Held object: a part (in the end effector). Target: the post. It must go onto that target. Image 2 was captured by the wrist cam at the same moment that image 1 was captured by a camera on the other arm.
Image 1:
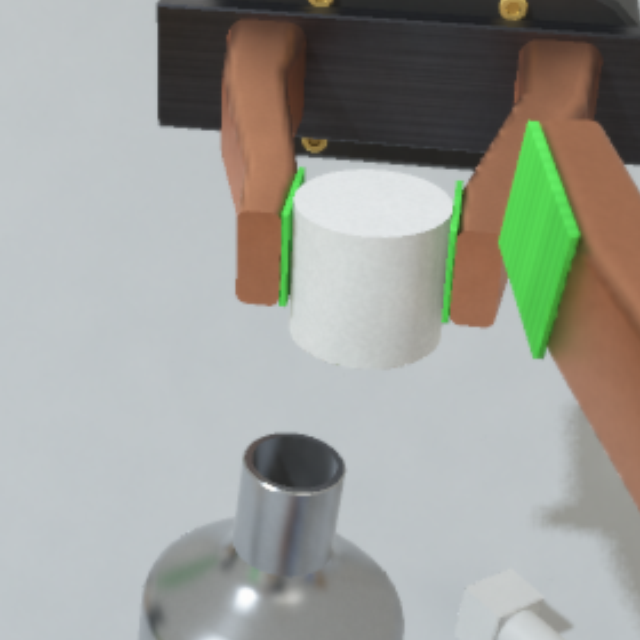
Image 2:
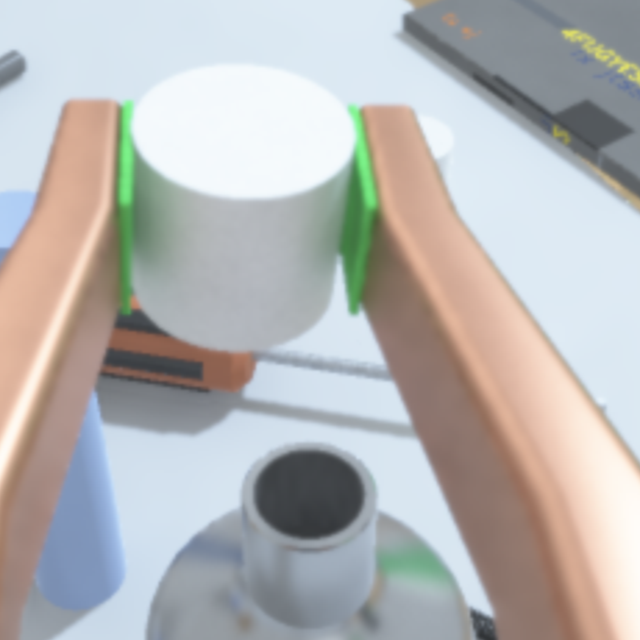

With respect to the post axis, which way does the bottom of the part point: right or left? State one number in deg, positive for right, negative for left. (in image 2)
-5
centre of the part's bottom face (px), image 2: [233, 280]
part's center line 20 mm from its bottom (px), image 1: [372, 205]
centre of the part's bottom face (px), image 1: [364, 331]

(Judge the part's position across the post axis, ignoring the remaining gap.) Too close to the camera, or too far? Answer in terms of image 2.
Too far.
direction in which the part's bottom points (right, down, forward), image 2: [-0.06, 0.74, 0.66]
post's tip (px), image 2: [308, 493]

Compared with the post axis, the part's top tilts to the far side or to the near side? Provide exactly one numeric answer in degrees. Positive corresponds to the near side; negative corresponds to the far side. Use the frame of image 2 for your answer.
0
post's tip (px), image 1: [294, 461]
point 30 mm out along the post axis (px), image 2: [309, 315]
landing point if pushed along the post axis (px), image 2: [242, 455]
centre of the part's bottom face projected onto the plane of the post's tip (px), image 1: [337, 494]

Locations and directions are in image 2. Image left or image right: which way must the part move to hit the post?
Image right

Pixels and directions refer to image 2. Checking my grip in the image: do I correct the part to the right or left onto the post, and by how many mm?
Right, 8 mm
